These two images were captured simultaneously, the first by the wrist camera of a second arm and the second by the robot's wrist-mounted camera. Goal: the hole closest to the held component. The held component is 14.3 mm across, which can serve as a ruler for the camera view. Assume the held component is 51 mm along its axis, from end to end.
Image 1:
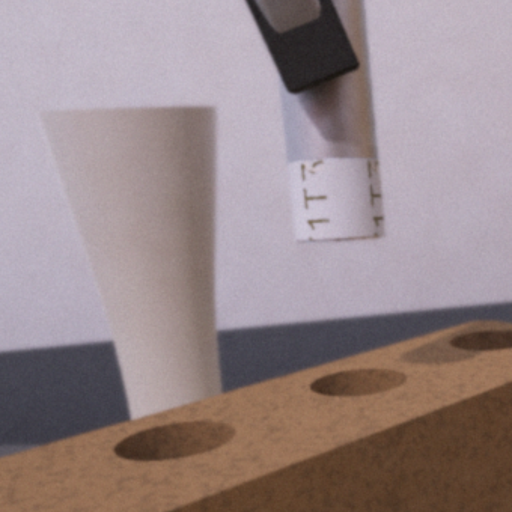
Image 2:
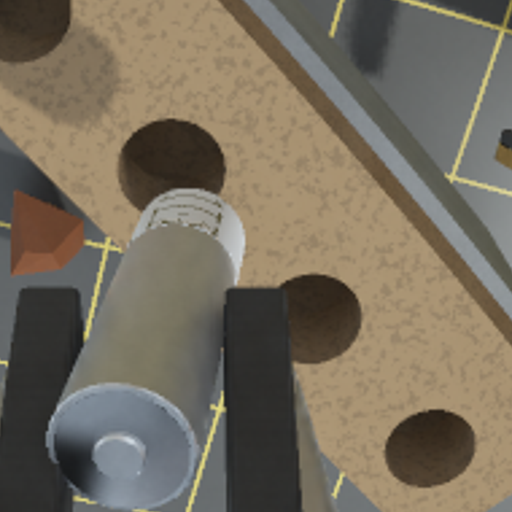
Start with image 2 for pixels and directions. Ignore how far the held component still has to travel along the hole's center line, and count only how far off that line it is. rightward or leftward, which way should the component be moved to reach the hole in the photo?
leftward
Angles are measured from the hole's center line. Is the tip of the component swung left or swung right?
It's swung right.
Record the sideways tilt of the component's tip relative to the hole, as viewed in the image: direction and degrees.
Right, 7.2°
